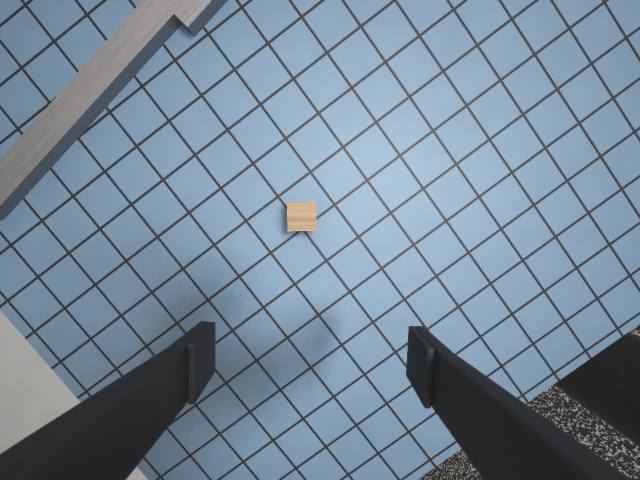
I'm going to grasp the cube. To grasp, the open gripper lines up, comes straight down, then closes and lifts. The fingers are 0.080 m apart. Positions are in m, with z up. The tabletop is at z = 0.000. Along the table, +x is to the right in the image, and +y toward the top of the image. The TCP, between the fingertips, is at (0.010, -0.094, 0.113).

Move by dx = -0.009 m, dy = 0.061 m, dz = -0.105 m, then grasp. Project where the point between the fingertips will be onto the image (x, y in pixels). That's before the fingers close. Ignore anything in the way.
(300, 206)

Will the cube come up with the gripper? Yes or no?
Yes

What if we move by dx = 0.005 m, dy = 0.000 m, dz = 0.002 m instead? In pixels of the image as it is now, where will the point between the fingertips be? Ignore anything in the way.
(323, 350)

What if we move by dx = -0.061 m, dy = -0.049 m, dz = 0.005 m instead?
(163, 470)

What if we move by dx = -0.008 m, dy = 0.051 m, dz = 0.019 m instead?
(288, 227)

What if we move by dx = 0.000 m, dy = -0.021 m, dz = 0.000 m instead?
(311, 397)

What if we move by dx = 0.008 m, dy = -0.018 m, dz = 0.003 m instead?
(331, 393)

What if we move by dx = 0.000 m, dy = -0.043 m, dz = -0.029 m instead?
(312, 403)

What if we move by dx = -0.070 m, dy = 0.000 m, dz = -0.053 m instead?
(193, 310)

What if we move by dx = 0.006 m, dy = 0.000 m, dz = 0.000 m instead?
(325, 348)
